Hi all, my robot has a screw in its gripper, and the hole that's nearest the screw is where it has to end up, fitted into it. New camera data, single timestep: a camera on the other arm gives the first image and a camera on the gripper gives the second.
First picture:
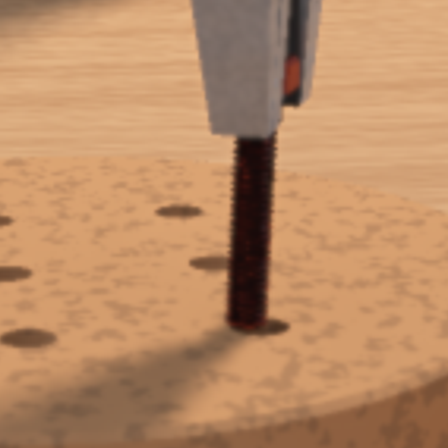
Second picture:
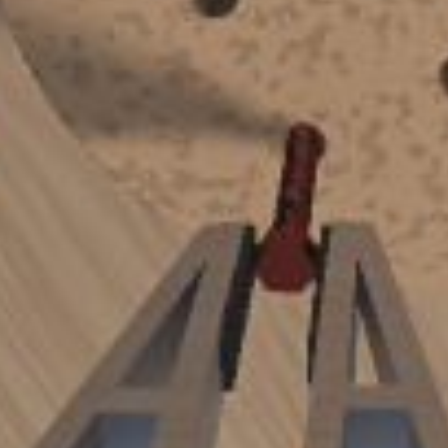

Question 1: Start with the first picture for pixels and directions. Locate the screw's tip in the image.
(245, 322)
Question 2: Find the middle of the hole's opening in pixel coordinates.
(259, 326)
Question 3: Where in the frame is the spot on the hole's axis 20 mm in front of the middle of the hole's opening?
(261, 114)
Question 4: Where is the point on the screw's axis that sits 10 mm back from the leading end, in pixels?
(251, 218)
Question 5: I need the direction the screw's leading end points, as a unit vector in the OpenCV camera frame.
[0.01, 0.96, 0.28]
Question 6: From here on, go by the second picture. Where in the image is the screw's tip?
(304, 136)
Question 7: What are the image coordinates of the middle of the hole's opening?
(304, 145)
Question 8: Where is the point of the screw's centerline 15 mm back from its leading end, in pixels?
(293, 211)
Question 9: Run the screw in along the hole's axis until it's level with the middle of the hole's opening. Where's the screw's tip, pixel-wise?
(304, 135)
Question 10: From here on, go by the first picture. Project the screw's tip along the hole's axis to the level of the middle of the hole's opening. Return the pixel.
(245, 324)
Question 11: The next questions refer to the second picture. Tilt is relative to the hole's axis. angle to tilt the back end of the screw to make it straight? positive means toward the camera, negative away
+3°
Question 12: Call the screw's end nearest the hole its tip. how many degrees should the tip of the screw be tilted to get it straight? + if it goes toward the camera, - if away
-3°
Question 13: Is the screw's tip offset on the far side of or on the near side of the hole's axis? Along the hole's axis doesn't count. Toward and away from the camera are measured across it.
Near side
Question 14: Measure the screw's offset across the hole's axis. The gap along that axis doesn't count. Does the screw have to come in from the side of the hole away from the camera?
No
